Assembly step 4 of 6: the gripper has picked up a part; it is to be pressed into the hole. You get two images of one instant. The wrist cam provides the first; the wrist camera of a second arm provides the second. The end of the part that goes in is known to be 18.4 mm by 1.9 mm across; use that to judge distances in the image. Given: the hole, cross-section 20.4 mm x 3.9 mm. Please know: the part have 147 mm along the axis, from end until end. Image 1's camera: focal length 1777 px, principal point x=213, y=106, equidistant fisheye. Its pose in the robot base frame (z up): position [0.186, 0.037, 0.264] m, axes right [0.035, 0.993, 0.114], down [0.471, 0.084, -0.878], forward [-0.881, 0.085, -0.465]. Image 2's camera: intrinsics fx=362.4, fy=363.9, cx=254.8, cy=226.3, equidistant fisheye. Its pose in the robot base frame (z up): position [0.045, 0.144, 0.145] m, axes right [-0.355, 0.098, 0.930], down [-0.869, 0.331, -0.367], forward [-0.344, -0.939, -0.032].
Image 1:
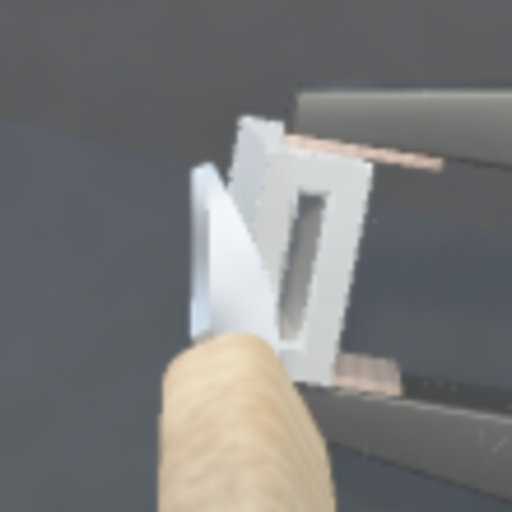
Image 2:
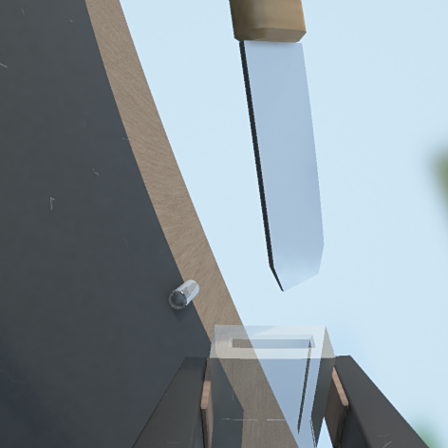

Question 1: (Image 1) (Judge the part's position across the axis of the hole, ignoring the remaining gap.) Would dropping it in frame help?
Yes
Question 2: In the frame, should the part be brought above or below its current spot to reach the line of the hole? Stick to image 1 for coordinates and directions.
Below
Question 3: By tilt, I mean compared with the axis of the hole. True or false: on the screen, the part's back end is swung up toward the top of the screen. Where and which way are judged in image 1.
False
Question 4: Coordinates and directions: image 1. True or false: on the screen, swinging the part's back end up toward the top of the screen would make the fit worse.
False
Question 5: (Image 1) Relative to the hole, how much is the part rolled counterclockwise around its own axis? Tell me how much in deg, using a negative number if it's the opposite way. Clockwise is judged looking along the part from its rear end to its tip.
+37
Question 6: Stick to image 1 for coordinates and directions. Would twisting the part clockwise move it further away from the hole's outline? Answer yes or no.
No
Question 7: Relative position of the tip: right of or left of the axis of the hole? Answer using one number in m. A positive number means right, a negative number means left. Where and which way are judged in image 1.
-0.0101
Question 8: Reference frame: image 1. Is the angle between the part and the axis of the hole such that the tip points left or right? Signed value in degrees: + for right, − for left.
+4
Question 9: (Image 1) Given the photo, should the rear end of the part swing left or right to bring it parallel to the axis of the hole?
right
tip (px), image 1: x=232, y=211
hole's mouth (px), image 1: x=300, y=269
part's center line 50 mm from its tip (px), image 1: x=242, y=363
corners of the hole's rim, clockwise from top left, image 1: x=299, y=193, x=328, y=198, x=300, y=344, x=271, y=340
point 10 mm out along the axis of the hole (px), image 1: x=309, y=284
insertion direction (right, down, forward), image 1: [-0.08, -0.10, 0.99]
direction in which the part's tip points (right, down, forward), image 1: [-0.01, -0.25, 0.97]
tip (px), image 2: x=300, y=281
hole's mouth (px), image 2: x=271, y=341
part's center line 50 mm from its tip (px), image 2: x=279, y=91
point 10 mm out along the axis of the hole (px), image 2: x=273, y=308
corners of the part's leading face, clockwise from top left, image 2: x=281, y=290, x=316, y=272, x=318, y=273, x=283, y=291
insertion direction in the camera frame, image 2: [-0.02, 0.94, 0.33]
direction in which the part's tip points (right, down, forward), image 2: [0.13, 0.95, 0.29]
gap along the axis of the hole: 0.0113 m
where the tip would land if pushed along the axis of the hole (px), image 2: x=297, y=316
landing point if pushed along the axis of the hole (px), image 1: x=225, y=197
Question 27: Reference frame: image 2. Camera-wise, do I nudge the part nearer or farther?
nearer
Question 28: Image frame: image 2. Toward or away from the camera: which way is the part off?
Away from the camera
